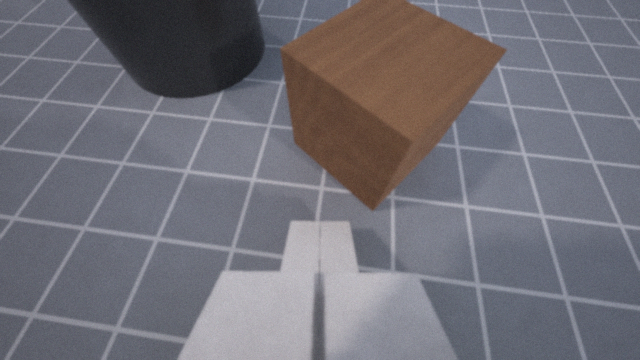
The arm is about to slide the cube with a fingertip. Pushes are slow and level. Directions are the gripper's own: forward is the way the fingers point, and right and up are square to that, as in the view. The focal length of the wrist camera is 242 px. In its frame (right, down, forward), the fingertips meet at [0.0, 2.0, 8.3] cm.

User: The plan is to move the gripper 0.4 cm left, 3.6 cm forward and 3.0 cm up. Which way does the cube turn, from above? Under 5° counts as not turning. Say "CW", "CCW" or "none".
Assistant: CW
